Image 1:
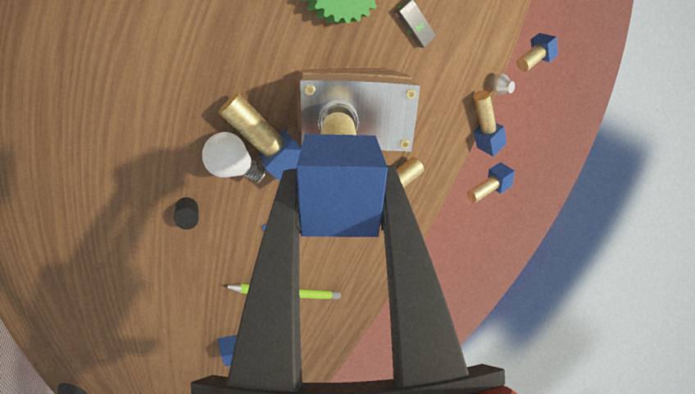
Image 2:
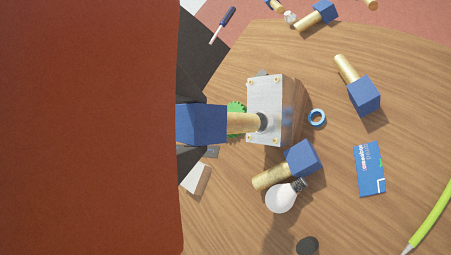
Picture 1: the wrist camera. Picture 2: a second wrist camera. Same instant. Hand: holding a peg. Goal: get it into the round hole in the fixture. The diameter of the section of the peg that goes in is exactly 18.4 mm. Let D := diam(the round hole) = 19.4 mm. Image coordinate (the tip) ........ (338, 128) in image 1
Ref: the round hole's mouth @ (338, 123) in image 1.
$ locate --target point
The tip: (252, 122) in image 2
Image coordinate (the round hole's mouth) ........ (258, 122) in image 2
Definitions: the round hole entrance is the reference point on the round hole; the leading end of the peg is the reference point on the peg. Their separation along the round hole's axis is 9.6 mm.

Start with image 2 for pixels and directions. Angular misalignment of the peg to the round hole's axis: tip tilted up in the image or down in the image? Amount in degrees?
0°
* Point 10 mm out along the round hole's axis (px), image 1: (338, 128)
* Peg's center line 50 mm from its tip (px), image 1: (339, 168)
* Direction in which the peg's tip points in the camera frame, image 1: [-0.04, -0.54, 0.84]
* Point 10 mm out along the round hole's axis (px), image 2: (252, 122)
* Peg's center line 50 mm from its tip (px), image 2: (212, 123)
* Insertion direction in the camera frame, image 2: [0.73, -0.02, 0.69]
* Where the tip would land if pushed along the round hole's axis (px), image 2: (258, 122)
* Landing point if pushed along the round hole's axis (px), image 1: (337, 122)
